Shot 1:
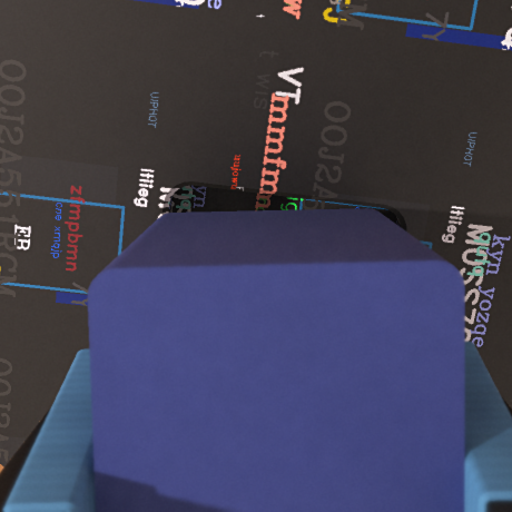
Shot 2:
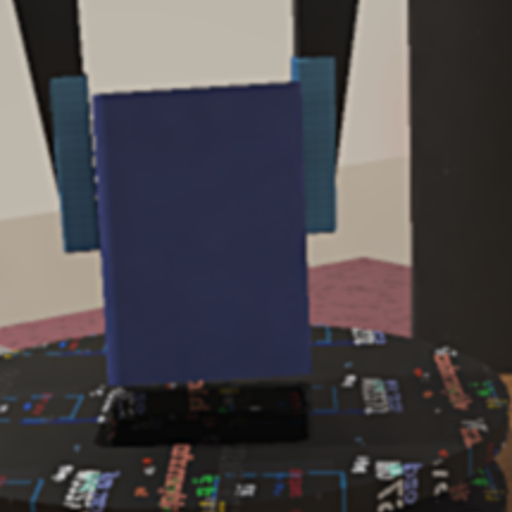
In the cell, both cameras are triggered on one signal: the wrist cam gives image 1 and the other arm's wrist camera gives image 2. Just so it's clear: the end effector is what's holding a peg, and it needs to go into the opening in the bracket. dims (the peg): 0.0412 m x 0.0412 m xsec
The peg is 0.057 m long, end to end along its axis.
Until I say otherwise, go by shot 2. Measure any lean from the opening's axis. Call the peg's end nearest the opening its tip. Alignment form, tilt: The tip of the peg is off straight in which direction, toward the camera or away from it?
The tip is off straight by 11° toward the camera.
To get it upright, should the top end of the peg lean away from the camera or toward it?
toward
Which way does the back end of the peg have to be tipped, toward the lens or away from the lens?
Toward the lens
